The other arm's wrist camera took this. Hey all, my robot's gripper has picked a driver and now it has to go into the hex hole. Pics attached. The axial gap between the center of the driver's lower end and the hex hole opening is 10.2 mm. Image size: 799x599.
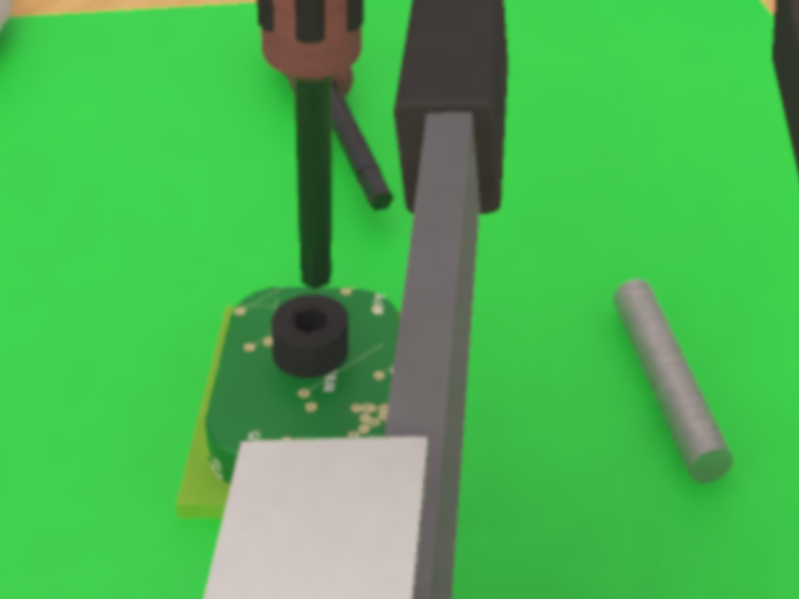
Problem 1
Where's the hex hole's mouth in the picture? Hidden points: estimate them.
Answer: [310, 318]

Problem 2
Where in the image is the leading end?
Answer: [316, 278]

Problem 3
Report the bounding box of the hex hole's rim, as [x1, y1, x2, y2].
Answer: [293, 306, 326, 329]

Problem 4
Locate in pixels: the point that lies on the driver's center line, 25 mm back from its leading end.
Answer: [314, 173]

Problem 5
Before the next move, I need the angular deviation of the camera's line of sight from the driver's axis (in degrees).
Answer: 45

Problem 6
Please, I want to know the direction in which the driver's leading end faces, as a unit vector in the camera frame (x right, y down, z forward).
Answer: [-0.10, 0.82, 0.57]

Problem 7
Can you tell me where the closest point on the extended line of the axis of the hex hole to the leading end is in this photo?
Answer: [309, 275]

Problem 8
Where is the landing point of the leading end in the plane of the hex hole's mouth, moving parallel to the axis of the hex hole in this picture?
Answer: [317, 321]

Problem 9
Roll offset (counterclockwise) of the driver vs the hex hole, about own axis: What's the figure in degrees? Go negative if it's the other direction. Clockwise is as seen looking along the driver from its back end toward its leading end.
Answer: -2

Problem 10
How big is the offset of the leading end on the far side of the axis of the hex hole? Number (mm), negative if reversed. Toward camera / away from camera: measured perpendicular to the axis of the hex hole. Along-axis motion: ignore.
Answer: -1.1

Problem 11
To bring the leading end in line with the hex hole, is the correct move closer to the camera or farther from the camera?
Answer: farther

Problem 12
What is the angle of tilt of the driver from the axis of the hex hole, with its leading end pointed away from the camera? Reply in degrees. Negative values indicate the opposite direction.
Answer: 4

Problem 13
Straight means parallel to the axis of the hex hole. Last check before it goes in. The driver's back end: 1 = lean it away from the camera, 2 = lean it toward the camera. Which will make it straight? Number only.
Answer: 1

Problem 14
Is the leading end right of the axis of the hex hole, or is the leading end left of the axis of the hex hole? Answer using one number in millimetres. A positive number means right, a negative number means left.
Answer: 1.2

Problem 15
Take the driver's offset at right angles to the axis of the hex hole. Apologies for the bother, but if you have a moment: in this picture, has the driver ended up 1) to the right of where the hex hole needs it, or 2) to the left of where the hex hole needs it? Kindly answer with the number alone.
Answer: 1
